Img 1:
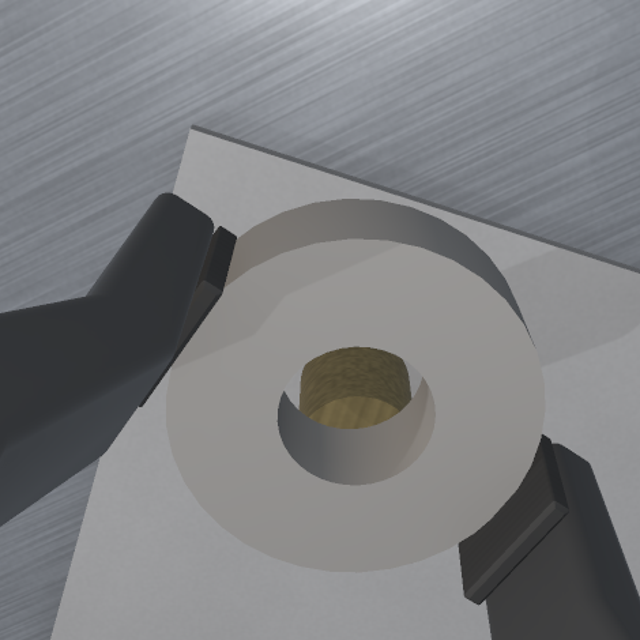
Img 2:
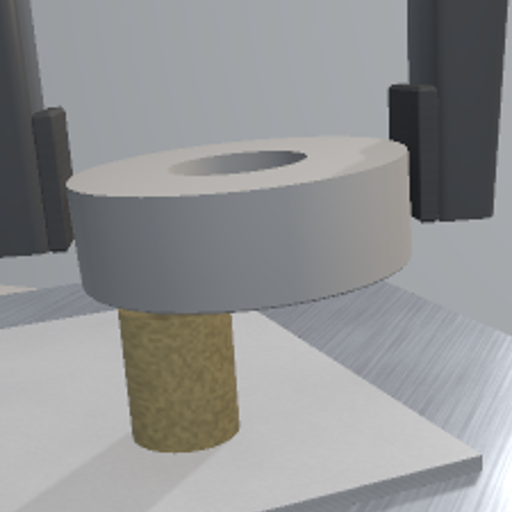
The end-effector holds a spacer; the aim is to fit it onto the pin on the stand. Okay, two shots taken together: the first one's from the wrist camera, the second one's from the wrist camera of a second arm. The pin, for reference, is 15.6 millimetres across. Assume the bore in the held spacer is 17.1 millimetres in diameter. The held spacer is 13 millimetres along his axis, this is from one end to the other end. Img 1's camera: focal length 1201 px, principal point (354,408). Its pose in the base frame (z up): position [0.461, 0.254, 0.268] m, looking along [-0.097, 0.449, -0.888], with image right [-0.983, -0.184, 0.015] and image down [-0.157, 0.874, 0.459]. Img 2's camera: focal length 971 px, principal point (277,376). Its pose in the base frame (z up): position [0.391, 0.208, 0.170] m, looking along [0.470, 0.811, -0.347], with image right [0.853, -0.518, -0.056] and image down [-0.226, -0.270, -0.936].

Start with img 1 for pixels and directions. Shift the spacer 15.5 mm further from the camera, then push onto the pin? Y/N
Yes. It's already straight, so go ahead.
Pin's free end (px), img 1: (357,450)
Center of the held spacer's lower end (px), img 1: (351,365)
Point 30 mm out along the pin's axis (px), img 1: (362,589)
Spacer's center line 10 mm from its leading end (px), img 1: (355,406)
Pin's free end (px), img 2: (174,302)
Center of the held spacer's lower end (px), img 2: (247,265)
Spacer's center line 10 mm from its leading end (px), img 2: (238,184)
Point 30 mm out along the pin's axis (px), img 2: (152,75)
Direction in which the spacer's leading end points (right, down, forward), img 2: [0.09, 0.93, 0.35]
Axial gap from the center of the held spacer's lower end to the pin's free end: 7.4 mm
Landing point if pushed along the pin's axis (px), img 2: (251,322)
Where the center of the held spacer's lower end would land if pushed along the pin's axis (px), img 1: (350,339)

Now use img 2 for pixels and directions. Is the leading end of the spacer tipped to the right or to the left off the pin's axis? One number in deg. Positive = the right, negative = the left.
+2.1
